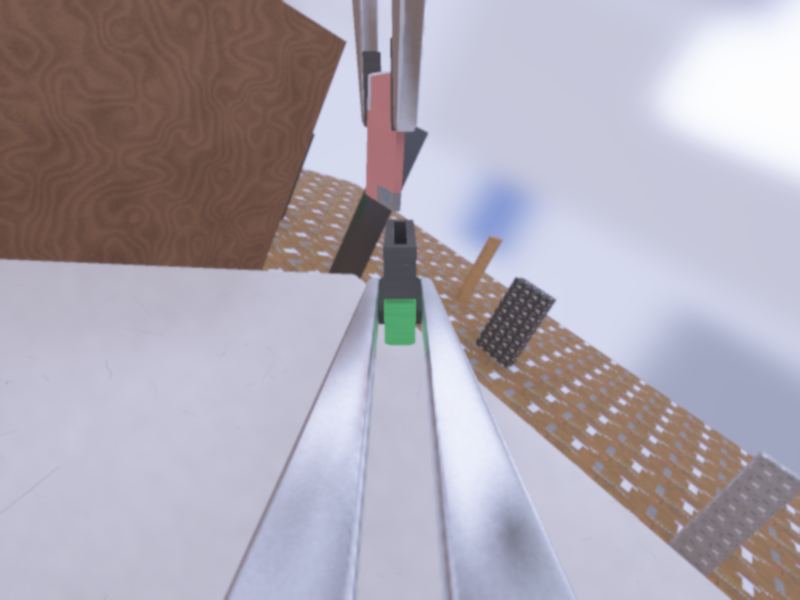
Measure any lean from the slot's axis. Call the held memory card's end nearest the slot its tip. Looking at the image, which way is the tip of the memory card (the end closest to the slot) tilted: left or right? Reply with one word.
left

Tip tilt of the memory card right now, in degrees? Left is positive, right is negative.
+3°

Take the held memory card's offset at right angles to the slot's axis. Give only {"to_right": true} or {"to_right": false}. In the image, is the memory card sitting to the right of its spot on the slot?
{"to_right": false}

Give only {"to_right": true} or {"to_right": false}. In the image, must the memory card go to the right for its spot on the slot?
{"to_right": true}

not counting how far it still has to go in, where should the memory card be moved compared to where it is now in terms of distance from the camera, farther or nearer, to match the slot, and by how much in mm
nearer, 2.5 mm
